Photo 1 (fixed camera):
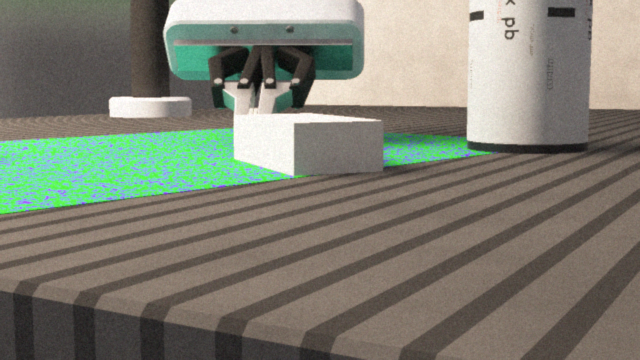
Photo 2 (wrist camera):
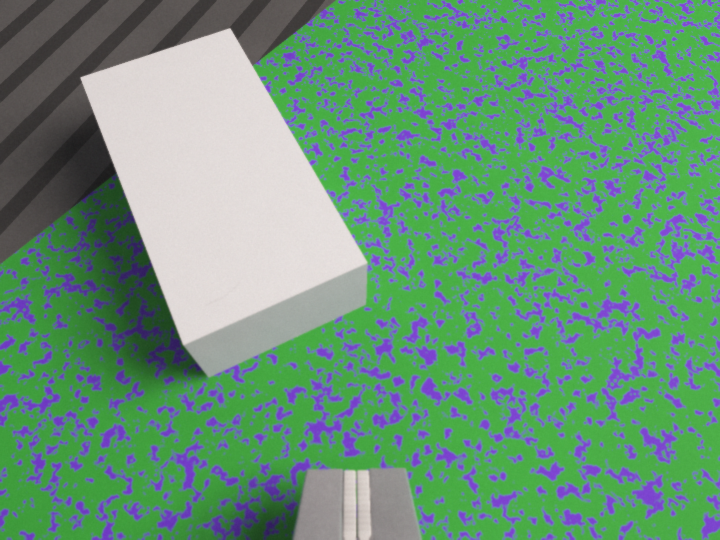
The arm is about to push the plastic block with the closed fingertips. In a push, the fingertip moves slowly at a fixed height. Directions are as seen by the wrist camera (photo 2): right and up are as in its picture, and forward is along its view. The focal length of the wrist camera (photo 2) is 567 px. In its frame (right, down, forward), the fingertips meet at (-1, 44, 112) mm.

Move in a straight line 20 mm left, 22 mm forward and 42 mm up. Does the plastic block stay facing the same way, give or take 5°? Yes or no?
Yes
